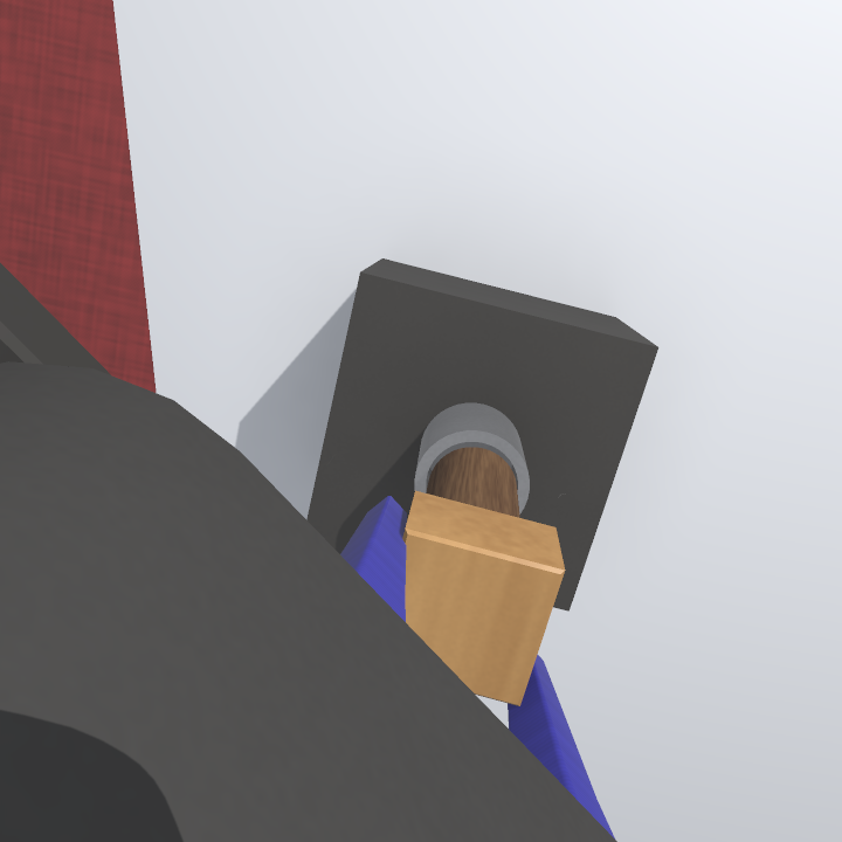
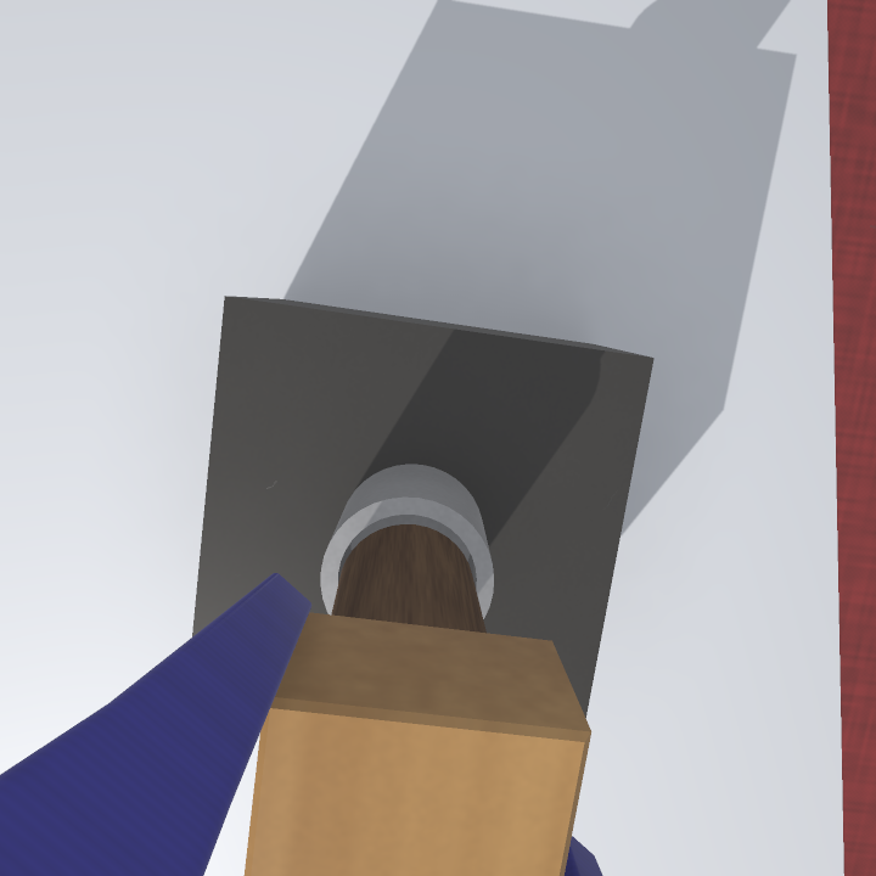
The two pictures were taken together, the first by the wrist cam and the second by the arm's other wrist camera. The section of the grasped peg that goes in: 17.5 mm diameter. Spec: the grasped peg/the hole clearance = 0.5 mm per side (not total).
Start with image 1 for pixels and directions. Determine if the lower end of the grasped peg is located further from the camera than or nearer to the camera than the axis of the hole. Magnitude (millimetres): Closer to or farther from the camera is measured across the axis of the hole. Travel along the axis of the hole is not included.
Nearer, 0.1 mm
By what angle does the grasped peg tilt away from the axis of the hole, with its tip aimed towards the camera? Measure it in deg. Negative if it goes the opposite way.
-1
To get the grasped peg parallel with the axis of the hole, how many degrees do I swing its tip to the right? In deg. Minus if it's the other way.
-2
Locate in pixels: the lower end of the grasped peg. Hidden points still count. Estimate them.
[472, 485]
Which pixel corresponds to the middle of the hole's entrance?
[471, 485]
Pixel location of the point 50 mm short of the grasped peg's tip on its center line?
[464, 614]
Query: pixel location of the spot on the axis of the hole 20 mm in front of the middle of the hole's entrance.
[473, 526]
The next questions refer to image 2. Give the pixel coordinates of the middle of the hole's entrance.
[407, 581]
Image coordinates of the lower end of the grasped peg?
[406, 583]
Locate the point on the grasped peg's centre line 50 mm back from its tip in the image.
[408, 846]
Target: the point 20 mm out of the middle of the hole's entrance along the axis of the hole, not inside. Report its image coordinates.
[401, 647]
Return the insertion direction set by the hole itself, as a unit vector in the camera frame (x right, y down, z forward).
[-0.01, -0.17, 0.99]
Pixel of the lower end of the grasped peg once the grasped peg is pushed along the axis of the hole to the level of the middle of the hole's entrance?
[406, 582]
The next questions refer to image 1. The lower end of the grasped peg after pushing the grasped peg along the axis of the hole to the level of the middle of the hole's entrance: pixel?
[472, 485]
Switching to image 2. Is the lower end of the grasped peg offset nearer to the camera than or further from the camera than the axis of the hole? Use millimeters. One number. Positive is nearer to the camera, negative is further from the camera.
-0.1
